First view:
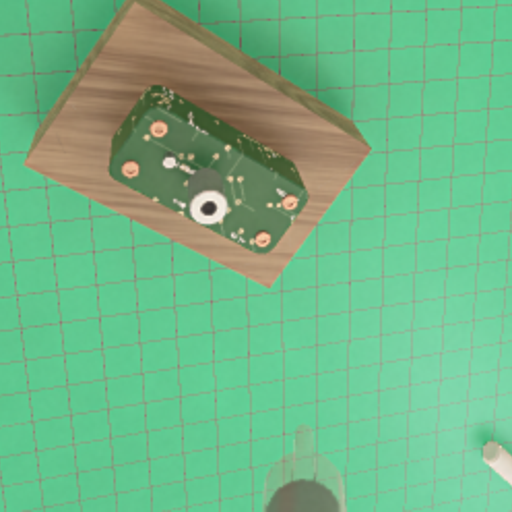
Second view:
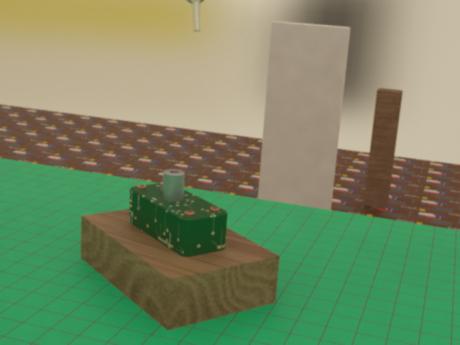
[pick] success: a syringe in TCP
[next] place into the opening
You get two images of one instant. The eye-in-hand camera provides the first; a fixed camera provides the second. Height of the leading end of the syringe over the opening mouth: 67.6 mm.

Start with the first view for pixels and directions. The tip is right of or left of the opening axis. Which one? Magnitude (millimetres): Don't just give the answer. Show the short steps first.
Tip at (303,432), opening at (209,208)
Gap along the axis ≈ 67.6 mm
Pushed straight in, it lands at (251,230)
Its miss has a component of 36.6 px right
Scale that way ≈ 3.74 px/mm
Offset = 36.6 / 3.74 = 9.8 mm
Answer: 9.8 mm right
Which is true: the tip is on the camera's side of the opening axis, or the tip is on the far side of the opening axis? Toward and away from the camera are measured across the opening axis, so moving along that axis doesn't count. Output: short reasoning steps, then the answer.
The first view: tip at (303,432), opening at (209,208)
The second view: tip at (197,30), opening at (174,171)
Let g be the gap along the axis, d the offset away from the first view's camera, and s the offset to the right in the first view
s ≈ 9.8 mm
In the first view it looks 42.2 mm out along the axis: 0.51 g + 0.86 d - 0.04 s = 42.2
In the second view it looks 62.2 mm out along the axis: 0.97 g - 0.25 d - 0.06 s = 62.2
Solving: g = 67.2 mm, d = 9.7 mm
Answer: Far side
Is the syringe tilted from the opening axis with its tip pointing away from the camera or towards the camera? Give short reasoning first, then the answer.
Tip at (303,432)
10 mm back along its center line: (303,468)
If it were straight, that would be at (316,481)
The difference has a component of 13.2 px towards the camera
At about 4.6 px/mm, that's 13.2 / 4.6 = 2.9 mm
Its tail end leans asin(2.9 / 10) = 17° that way, so its tip points away from the camera
Answer: Away
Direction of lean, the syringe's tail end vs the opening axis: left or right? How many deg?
9 degrees left
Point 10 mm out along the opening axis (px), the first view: (212,228)
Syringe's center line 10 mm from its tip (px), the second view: (196,8)
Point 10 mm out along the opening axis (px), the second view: (175,151)
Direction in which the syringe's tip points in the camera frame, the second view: [0.05, 1.00, -0.06]
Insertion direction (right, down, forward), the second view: [-0.06, 0.96, 0.26]
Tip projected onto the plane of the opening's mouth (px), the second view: (189,179)
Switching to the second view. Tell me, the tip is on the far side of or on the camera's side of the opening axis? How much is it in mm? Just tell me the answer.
11.7 mm to the camera's side
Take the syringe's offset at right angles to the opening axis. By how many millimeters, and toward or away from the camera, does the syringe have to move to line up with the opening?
11.7 mm away from the camera.
